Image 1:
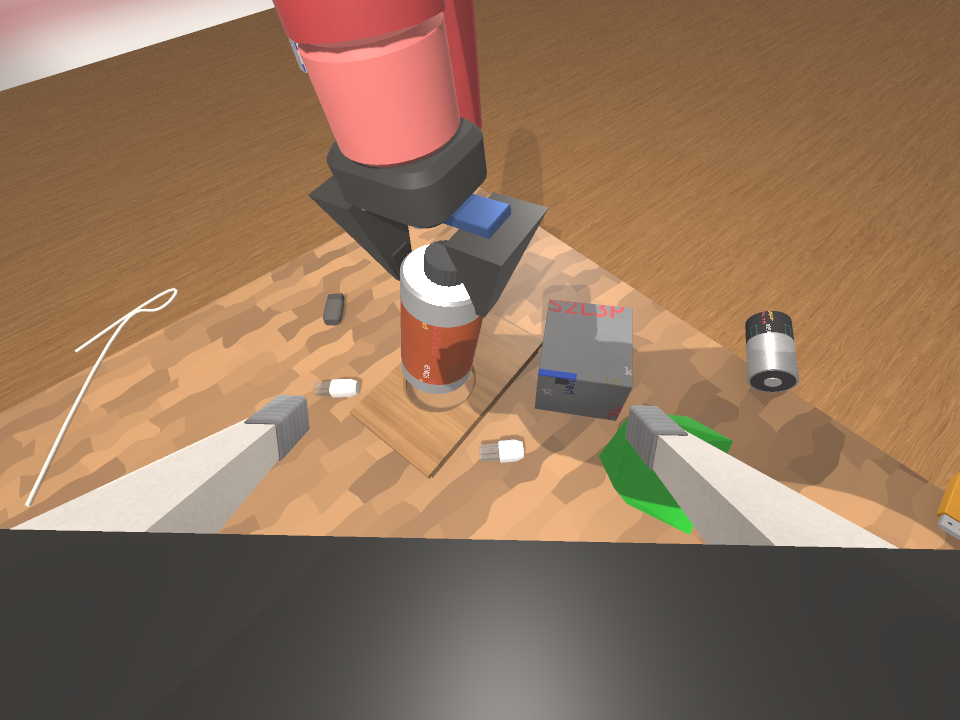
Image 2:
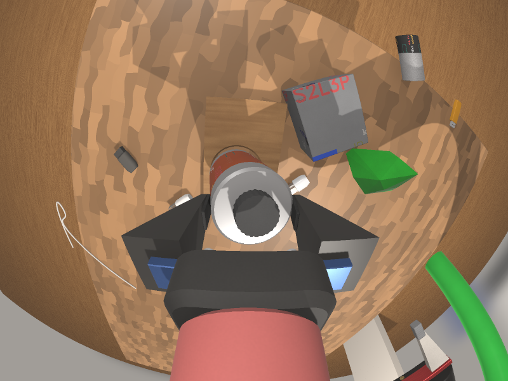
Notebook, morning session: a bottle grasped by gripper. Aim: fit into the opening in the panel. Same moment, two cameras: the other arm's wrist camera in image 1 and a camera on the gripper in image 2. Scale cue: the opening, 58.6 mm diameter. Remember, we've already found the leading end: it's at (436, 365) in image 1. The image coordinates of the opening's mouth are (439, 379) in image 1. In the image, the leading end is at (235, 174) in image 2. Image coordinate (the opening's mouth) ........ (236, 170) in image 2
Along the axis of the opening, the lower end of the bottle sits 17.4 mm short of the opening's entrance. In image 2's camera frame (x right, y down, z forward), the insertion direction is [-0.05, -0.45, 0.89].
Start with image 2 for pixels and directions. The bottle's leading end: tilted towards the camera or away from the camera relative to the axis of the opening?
Away
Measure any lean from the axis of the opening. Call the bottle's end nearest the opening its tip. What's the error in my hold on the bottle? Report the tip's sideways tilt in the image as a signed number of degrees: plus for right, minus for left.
-8.1°
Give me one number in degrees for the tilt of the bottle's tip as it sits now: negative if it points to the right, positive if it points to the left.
+8.1°
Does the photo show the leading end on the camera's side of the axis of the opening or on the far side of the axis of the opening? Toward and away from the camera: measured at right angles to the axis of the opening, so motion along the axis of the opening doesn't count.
Camera's side
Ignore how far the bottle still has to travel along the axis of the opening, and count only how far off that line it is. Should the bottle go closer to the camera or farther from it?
Farther
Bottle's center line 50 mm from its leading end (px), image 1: (440, 325)
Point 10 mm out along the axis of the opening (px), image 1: (437, 373)
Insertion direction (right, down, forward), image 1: [0.07, 0.56, 0.83]
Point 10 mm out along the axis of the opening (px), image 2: (236, 174)
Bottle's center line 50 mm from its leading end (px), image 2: (241, 187)
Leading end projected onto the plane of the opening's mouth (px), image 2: (235, 168)
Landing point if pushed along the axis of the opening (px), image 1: (439, 376)
